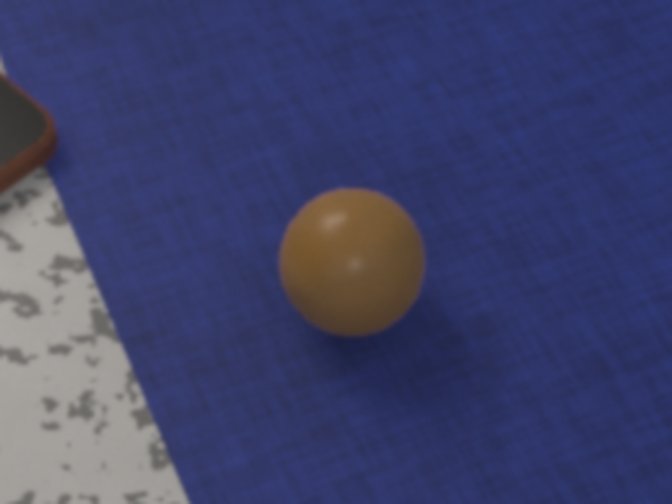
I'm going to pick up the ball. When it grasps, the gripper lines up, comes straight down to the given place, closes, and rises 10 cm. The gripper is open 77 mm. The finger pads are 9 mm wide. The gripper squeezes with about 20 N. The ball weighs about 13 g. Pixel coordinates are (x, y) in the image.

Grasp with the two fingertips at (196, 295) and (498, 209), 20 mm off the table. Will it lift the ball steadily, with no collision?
Yes.
